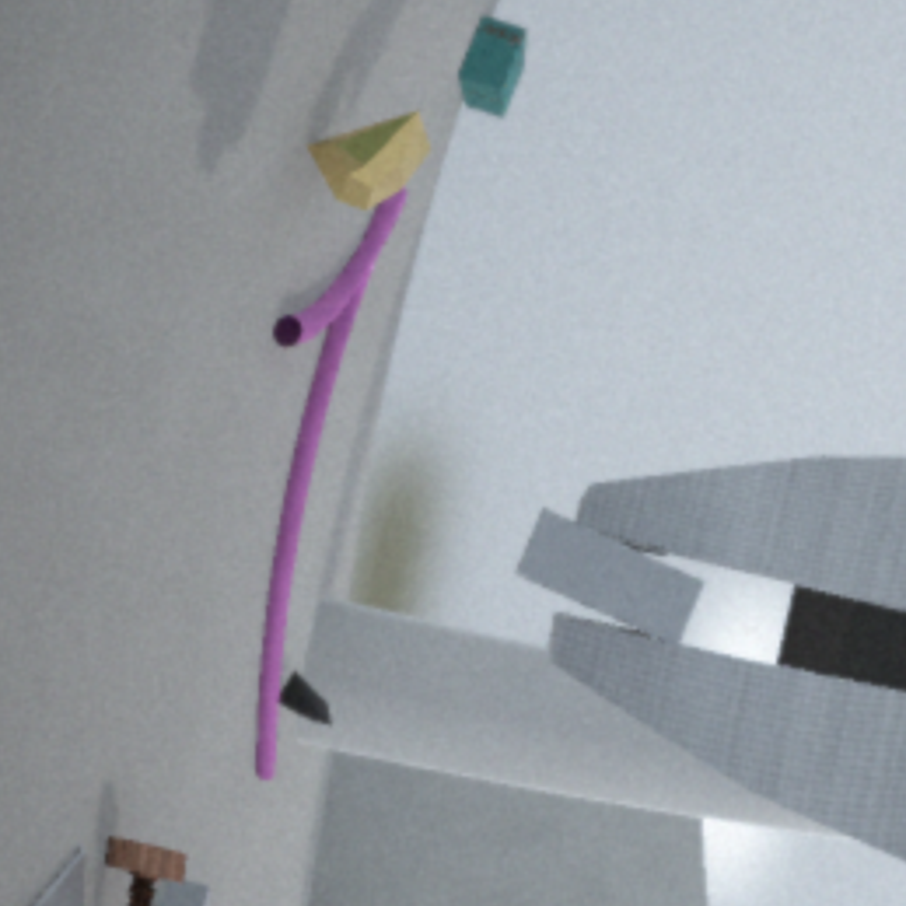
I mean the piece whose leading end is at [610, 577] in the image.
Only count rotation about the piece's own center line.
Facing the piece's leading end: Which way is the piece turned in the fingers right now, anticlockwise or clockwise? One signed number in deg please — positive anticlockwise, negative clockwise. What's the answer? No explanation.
-11
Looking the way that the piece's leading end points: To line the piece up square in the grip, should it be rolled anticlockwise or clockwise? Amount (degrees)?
clockwise, 11°
